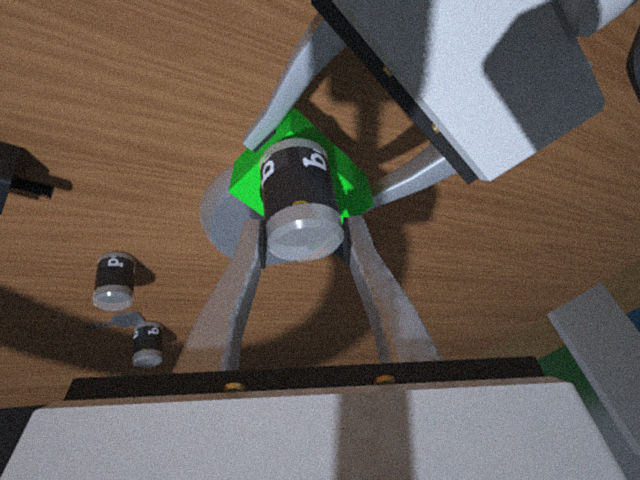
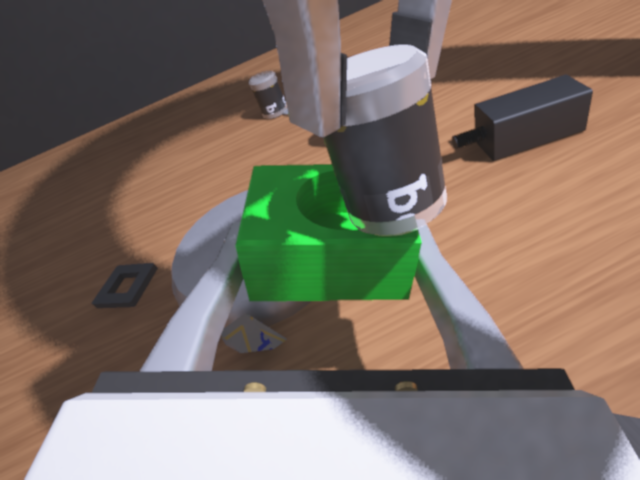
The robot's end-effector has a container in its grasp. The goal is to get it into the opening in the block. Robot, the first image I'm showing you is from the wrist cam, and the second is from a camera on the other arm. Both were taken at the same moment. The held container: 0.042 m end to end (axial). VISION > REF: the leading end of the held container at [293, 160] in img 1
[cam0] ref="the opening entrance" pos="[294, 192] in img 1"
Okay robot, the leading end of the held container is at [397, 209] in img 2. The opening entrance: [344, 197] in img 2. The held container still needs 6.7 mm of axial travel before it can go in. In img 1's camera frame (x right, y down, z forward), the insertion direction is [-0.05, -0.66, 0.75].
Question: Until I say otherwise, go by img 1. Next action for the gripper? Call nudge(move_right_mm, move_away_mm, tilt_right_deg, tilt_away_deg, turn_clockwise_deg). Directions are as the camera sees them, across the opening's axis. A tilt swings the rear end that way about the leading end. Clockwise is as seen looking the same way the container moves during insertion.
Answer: nudge(0.5, 21.2, -7, -17, 0)
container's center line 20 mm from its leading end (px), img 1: [299, 197]
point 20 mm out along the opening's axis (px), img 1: [294, 219]
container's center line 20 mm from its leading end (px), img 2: [383, 149]
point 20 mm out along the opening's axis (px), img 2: [345, 144]
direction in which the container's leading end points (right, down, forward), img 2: [0.30, 0.77, 0.57]
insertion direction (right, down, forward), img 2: [0.03, 0.72, 0.70]
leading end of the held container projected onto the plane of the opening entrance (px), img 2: [394, 226]
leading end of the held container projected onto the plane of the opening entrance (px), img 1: [293, 152]
